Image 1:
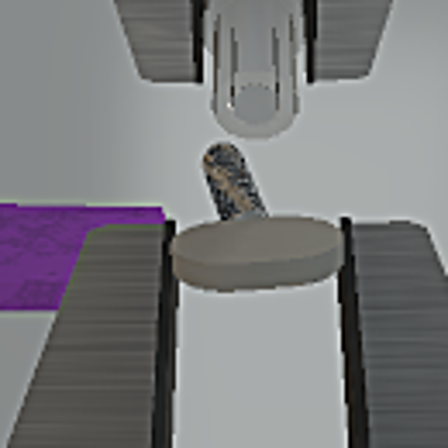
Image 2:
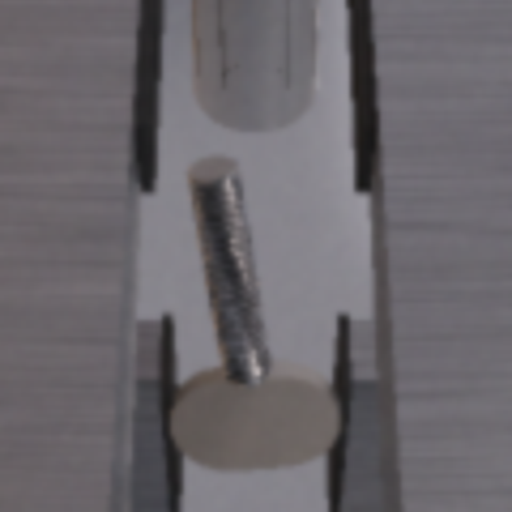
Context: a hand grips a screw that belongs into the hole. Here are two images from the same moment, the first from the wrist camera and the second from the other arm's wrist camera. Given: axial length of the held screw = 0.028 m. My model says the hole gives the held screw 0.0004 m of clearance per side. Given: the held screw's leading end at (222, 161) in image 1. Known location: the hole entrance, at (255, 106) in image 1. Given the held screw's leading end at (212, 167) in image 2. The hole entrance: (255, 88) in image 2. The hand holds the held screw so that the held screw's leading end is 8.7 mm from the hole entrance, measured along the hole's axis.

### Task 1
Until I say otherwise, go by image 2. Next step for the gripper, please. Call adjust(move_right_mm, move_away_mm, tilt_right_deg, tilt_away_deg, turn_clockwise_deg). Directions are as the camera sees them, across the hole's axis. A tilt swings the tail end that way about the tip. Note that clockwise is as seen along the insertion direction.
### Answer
adjust(3.2, -0.2, -7, 20, 0)
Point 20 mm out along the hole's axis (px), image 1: (257, 240)
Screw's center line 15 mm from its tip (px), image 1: (243, 216)
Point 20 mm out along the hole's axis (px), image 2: (255, 263)
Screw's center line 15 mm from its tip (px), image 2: (240, 333)
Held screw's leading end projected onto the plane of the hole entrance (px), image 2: (210, 86)
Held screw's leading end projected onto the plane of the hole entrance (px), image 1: (223, 107)
